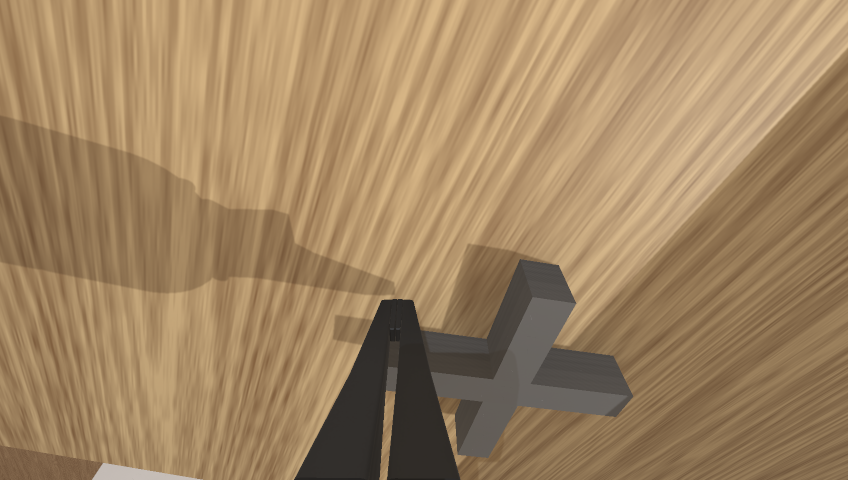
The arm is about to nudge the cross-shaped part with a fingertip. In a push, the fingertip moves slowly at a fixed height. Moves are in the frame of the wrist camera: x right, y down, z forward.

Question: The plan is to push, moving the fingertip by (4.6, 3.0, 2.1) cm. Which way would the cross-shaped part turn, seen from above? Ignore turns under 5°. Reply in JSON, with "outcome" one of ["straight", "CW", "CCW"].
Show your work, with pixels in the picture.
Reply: The push goes from (397, 304) to (503, 363).
In the picture, it goes mostly right.
The center of mass is at (501, 371). Projected to the push's height, it's at (500, 364).
The push's line passes through the center of mass.
Pushing right, through the center of mass, slides it with almost no turn.
Answer: {"outcome": "straight"}
